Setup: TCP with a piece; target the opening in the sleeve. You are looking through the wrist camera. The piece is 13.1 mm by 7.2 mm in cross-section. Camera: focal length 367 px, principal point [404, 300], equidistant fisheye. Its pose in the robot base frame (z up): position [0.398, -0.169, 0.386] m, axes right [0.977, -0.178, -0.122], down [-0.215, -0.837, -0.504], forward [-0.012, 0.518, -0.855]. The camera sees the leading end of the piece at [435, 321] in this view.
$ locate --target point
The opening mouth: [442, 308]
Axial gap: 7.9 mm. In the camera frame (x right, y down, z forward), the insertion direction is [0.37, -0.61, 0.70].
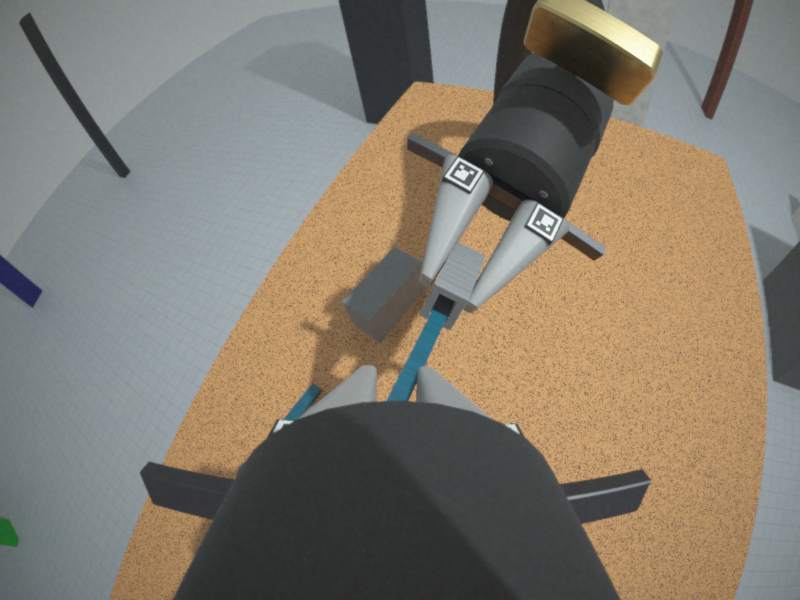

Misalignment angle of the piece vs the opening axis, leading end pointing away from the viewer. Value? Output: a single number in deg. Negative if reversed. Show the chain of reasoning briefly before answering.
If it were straight, the piece would be seen about 46° from end-on
It's seen about 46° from end-on
Its rear end leans 46 - 46 = 0°
Answer: 0
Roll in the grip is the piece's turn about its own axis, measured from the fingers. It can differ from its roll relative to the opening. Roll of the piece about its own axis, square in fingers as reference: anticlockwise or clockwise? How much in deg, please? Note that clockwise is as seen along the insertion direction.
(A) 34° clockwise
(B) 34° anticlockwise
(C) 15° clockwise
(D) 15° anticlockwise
C
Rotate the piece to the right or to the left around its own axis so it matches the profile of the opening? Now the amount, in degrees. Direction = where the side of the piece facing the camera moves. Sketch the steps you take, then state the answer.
Across its leading end, its midline runs from [429, 318] to [441, 324]
Matched to the opening, that would run from [429, 318] to [441, 324]
So it's rolled about 0°
Answer: 0°
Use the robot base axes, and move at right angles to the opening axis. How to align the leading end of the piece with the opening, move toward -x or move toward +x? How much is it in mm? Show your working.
Move to the right ≈ 0.5 mm, along [0.79, -0.57, -0.24]
Move away from the viewer ≈ -1.9 mm, along [-0.39, -0.15, -0.91]
x: 0.5 × 0.79 + -1.9 × -0.39 = 1.1 mm
Answer: 1.1 mm +x
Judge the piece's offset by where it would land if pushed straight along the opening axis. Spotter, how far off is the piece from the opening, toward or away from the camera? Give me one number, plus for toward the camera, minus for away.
-1.9 mm
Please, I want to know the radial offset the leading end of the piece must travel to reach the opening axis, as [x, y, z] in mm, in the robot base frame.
[1.1, 0.0, 1.6]
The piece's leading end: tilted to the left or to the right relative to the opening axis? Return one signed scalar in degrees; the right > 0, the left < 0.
0
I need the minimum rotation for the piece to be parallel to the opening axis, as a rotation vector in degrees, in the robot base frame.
[0, 0, 0]
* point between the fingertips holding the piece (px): [396, 383]
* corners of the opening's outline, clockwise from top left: [439, 293], [457, 302], [445, 322], [429, 314]
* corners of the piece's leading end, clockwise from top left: [433, 310], [445, 316], [436, 332], [425, 326]
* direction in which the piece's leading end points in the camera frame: [0.37, -0.61, 0.71]
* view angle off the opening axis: 43°
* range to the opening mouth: 17.3 cm
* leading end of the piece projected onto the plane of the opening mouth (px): [440, 310]
